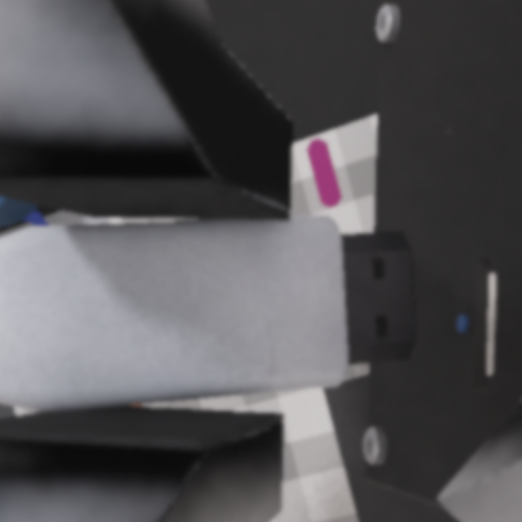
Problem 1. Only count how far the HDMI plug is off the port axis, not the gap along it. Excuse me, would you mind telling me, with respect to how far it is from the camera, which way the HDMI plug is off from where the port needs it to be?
Too far from the camera

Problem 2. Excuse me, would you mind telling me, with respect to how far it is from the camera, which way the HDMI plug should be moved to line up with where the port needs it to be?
Nearer the camera

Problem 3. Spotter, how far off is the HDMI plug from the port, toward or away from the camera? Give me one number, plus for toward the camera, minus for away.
-1.7 mm

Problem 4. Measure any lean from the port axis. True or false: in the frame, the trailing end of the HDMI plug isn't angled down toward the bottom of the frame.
False

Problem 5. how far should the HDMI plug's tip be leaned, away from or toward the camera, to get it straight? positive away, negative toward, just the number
-7°

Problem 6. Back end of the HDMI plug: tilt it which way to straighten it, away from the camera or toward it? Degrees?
Away from the camera, 7°

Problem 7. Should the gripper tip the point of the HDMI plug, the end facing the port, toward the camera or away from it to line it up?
Toward the camera

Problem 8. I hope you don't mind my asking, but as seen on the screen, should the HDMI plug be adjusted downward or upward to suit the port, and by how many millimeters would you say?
Downward, 2.8 mm

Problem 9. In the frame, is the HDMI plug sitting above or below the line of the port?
Above

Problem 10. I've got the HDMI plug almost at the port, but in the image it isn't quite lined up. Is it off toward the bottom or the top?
top
